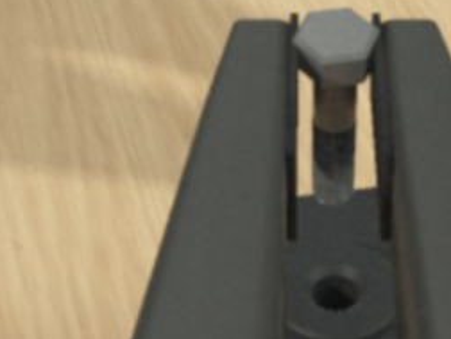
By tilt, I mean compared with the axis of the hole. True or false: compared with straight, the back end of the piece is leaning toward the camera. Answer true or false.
true
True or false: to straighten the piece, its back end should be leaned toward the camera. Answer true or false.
false
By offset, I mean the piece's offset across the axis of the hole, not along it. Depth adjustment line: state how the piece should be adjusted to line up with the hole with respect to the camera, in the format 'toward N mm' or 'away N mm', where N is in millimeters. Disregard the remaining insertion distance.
away 0.8 mm
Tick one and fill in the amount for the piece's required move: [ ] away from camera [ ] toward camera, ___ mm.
Away from camera, 0.8 mm
